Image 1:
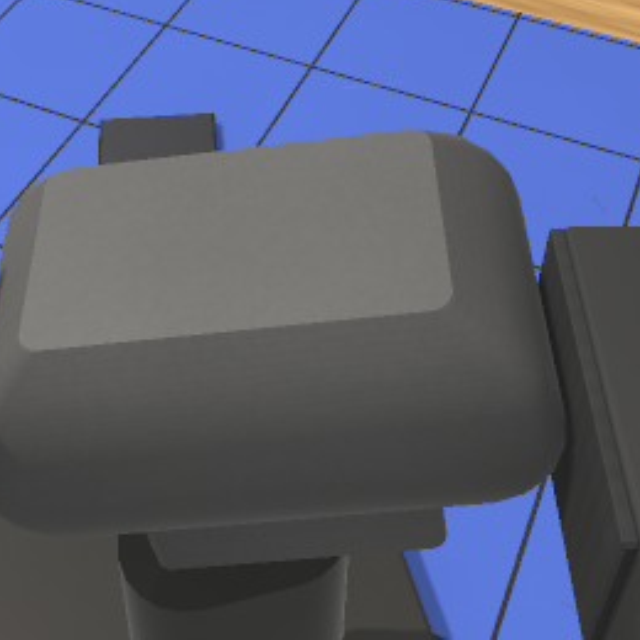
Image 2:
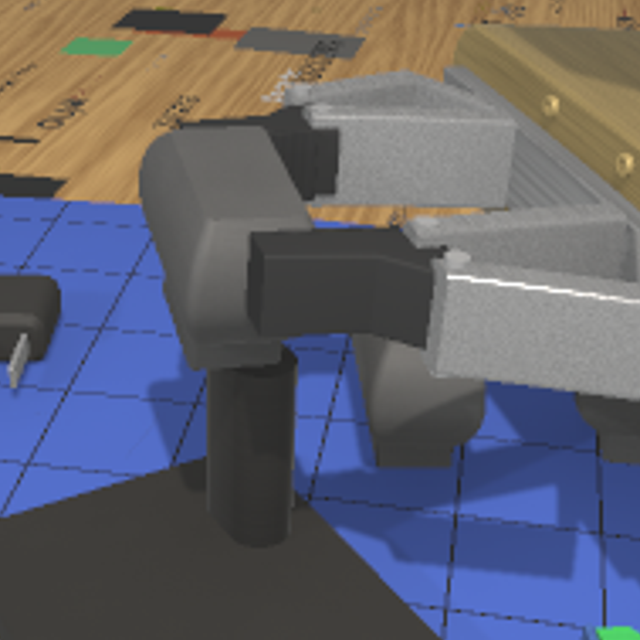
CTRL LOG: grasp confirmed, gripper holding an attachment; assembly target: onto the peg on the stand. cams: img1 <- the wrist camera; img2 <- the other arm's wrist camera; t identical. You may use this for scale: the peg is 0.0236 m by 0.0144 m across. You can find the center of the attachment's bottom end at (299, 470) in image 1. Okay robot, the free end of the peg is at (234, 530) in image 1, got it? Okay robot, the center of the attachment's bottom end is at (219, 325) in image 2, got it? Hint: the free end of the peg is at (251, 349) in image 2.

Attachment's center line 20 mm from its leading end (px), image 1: (267, 356)
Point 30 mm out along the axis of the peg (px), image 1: (227, 340)
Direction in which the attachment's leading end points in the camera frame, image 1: [0.16, 0.74, 0.65]
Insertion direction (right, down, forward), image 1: [0.01, 0.78, 0.62]
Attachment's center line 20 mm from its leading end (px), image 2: (228, 245)
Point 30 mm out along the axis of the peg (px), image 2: (253, 216)
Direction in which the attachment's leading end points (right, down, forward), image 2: [-0.06, 0.67, 0.74]
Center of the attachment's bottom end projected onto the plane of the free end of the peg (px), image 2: (219, 337)
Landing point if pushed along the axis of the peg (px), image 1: (298, 485)
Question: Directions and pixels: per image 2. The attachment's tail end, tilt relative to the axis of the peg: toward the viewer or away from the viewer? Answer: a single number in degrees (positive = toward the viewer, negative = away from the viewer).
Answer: +8
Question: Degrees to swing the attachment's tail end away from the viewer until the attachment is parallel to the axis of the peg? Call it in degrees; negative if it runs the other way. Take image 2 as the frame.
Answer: +8
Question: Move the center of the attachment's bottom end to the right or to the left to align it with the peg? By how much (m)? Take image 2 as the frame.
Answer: Right, 0.0066 m
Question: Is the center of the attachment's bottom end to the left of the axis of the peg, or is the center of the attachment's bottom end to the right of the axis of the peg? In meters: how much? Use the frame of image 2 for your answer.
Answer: Left, 0.0066 m
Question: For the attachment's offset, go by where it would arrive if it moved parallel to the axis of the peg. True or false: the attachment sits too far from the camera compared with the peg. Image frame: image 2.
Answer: True
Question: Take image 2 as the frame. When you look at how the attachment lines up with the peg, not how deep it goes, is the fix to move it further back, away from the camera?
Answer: No
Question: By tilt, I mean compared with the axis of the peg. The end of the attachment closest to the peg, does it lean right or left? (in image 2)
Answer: It leans left.
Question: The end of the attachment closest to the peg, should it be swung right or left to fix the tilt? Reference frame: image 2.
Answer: It should be swung right.
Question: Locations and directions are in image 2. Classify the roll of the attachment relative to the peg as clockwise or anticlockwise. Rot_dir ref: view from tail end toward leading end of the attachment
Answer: Clockwise
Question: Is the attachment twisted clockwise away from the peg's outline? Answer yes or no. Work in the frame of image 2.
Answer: Yes
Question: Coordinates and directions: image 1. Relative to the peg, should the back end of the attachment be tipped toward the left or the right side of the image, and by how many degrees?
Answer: Toward the right side, 9 degrees
